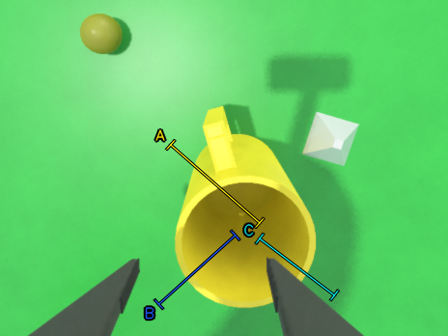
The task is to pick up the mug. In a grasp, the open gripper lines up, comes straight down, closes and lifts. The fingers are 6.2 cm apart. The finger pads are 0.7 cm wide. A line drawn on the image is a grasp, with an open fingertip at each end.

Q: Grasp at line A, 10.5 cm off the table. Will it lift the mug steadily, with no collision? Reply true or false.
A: false
